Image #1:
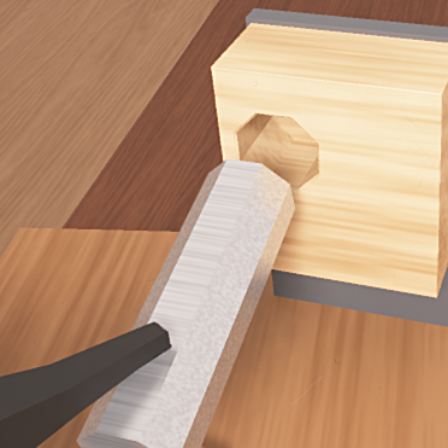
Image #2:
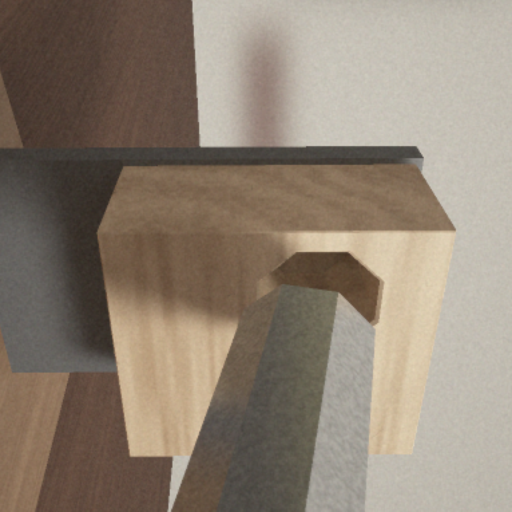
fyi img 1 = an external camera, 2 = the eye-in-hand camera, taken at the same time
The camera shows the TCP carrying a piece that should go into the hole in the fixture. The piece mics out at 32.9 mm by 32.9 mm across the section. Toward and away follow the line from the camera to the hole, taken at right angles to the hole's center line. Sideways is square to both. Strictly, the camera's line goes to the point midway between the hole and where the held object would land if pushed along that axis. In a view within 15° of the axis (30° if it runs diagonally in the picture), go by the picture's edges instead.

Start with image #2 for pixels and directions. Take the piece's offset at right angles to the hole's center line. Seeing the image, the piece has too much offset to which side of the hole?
The left

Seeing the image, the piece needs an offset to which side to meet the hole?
The right

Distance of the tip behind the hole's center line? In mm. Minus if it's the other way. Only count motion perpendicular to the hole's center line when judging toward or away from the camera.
-4.5

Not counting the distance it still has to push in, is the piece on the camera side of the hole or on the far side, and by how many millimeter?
On the camera side, 4.5 mm.

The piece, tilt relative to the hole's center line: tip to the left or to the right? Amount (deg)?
right, 14°

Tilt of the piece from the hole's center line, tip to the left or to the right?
right
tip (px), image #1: x=252, y=190
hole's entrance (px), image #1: x=276, y=154
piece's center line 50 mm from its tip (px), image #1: x=204, y=297
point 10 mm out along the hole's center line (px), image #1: x=267, y=167
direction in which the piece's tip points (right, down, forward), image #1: [0.25, -0.71, 0.65]
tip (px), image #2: x=306, y=339
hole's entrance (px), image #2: x=319, y=302
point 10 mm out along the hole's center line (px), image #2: x=323, y=326
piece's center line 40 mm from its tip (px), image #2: x=278, y=480
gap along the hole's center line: 18.7 mm
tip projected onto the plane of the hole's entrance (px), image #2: x=300, y=293
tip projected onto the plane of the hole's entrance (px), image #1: x=269, y=164

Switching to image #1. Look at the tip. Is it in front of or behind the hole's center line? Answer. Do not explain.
behind

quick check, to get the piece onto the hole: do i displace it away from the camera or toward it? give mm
toward the camera, 6.6 mm
